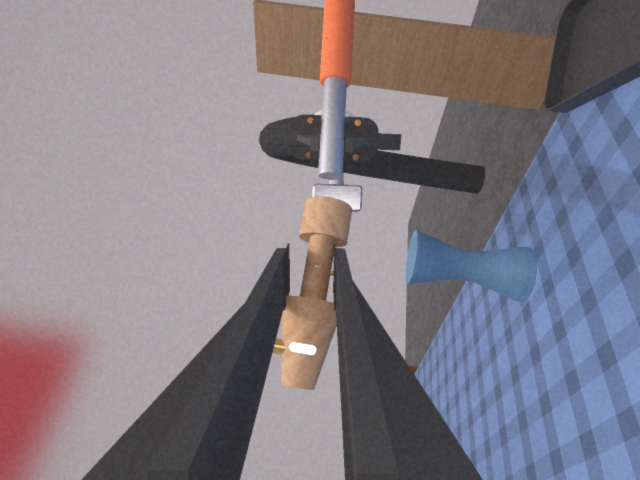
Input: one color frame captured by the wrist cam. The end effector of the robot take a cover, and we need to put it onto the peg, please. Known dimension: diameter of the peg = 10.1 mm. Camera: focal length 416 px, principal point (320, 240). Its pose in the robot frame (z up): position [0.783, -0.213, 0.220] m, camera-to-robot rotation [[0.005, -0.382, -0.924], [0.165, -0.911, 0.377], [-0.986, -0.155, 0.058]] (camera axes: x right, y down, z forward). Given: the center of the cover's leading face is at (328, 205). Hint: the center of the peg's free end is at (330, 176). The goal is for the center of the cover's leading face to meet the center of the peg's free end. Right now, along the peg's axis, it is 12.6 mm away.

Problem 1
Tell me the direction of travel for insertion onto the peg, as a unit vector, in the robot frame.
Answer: [0.22, 0.97, 0.11]
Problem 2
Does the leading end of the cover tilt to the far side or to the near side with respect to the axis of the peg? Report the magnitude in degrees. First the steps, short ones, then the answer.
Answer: If it were straight, the cover would be seen about 76° from end-on
It's seen about 70° from end-on
Its back end leans 76 - 70 = 6° to the near side, so its leading end points to the far side
Answer: far side, 6°
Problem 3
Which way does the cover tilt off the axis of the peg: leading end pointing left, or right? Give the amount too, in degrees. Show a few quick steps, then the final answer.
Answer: Leading end at (328, 205)
50 mm back along its center line: (307, 326)
If it were straight, that would be at (322, 328)
The difference has a component of 13.9 px left
At about 2.57 px/mm, that's 13.9 / 2.57 = 5.4 mm
Its back end leans asin(5.4 / 50) = 6° that way, so its leading end points right
Answer: right, 6°
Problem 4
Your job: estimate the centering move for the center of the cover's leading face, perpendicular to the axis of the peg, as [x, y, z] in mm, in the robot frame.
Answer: [0.2, -0.1, 0.1]
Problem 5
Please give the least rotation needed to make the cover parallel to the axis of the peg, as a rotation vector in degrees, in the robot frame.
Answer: [6, -1, -6]
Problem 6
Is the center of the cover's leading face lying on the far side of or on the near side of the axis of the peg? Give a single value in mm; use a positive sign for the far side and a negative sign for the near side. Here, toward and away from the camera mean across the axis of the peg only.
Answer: 0.2
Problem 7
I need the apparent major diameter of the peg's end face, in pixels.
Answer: 24 px
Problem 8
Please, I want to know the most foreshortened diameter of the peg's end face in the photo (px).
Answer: 8 px
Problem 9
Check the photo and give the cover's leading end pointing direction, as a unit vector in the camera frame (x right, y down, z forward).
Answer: [0.17, -0.95, 0.26]
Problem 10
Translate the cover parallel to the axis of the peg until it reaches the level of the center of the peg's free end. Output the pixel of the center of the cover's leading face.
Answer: (330, 176)
